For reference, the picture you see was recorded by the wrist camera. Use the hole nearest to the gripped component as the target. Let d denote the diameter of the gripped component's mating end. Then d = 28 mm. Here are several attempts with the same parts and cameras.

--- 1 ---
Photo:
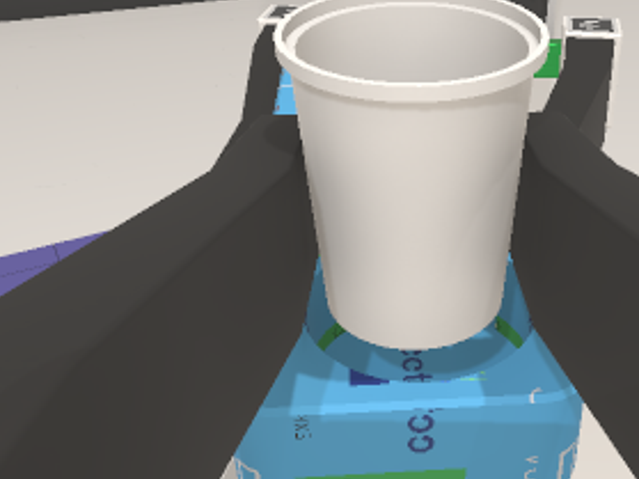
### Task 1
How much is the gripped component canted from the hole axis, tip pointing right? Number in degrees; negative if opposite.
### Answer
0
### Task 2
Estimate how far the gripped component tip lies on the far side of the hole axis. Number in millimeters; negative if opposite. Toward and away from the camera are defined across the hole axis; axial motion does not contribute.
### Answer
-3
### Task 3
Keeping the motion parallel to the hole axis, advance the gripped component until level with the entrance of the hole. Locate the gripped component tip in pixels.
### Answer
(415,310)

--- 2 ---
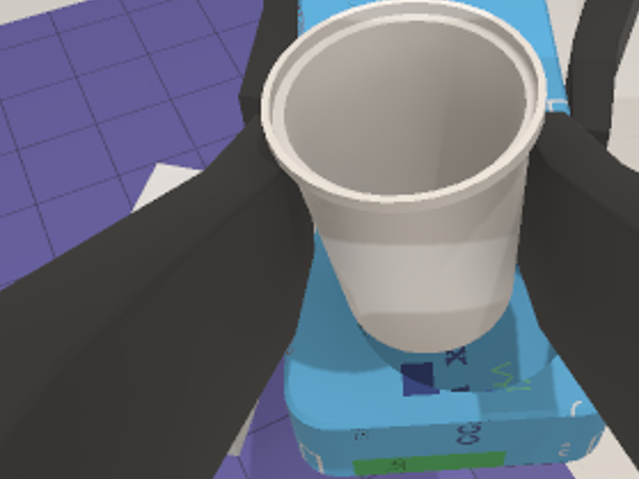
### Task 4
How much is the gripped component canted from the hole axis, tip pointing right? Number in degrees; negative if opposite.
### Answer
5
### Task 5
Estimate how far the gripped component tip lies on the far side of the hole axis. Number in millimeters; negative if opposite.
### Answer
-1
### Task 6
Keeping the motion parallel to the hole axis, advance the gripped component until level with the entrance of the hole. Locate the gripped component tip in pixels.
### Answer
(429,288)

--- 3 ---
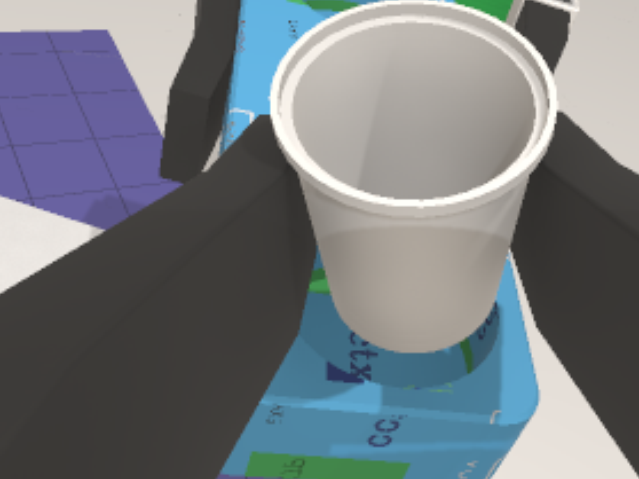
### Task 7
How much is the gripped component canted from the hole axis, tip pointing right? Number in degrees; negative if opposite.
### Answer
12
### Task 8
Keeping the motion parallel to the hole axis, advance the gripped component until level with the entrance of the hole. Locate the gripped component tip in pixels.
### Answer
(406,297)

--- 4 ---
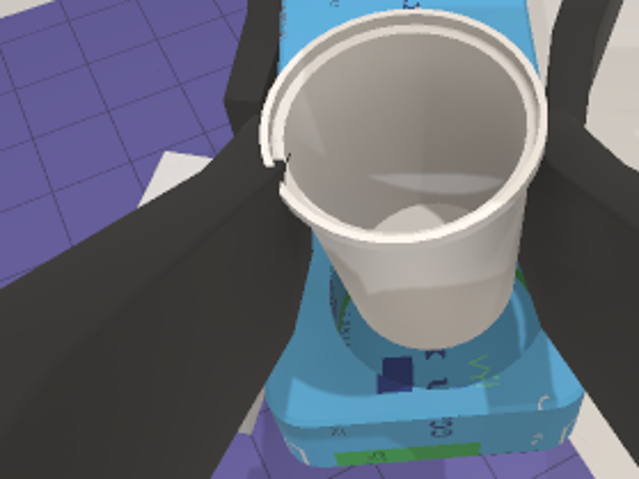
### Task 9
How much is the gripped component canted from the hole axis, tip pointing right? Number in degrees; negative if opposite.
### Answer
4
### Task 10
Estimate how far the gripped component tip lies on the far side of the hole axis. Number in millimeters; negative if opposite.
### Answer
-1
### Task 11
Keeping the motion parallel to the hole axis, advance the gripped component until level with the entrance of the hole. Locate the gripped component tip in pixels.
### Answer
(433,292)
